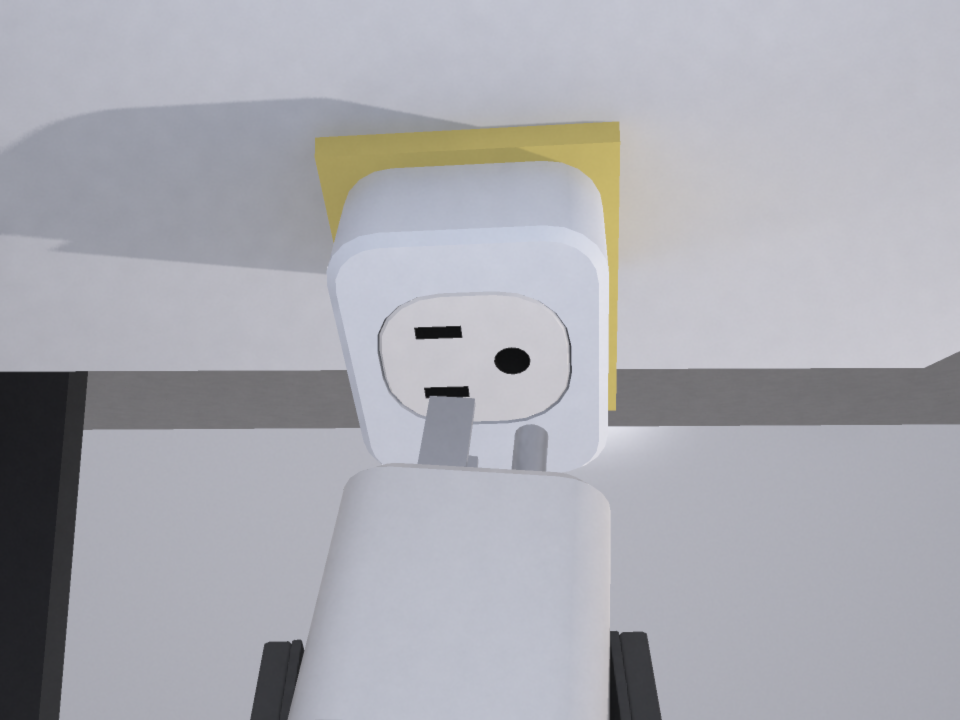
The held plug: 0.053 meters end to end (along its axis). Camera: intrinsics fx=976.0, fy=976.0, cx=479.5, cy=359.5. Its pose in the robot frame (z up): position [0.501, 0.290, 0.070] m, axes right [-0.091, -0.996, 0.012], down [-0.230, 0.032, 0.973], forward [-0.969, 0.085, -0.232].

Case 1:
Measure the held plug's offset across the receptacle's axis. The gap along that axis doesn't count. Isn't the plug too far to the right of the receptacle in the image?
Yes
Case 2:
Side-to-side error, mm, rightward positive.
3 mm
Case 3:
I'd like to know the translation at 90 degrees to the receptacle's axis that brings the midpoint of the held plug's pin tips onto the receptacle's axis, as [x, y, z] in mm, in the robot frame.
[-1.5, 3.2, 1.0]
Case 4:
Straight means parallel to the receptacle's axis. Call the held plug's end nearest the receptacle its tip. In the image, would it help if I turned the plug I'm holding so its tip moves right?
No
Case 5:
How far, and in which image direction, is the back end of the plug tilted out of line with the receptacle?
3.1° to the left
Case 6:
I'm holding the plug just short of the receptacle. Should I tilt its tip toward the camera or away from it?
Away from the camera.
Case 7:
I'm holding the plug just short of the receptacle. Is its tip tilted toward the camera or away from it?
Toward the camera.
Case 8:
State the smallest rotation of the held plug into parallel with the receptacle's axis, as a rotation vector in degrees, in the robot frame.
[3, 3, -2]
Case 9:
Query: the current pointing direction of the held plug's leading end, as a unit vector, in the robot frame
[-0.52, -0.06, -0.85]
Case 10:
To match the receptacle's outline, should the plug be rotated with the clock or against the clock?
against
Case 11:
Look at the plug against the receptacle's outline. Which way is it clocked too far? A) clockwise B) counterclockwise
A
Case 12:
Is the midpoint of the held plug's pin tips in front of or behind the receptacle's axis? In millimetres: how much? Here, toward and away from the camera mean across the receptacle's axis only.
In front, 2 mm
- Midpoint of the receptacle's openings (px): [475, 362]
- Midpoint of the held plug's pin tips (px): [490, 430]
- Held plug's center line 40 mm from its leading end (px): [459, 696]
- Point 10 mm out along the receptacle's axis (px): [471, 407]
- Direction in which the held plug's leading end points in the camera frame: [0.10, -0.71, 0.70]
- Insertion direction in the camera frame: [0.04, -0.67, 0.74]
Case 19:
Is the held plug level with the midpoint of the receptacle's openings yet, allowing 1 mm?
No
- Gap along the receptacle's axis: 17 mm
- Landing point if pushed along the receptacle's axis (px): [494, 352]
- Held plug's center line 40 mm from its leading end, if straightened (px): [478, 687]
